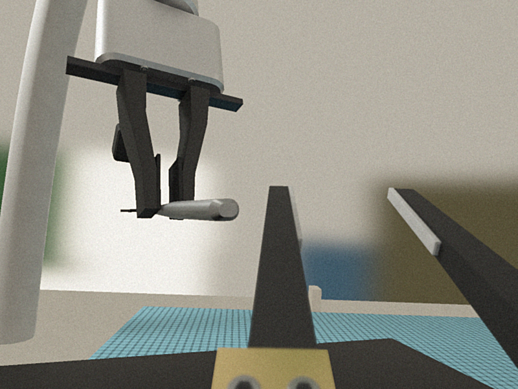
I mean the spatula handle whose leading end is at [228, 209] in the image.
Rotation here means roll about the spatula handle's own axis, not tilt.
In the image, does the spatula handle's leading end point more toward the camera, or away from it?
Toward

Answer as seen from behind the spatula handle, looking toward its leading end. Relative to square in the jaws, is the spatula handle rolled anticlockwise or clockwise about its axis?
Clockwise

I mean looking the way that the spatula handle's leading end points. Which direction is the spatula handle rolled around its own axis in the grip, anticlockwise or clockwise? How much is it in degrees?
Clockwise, 5°
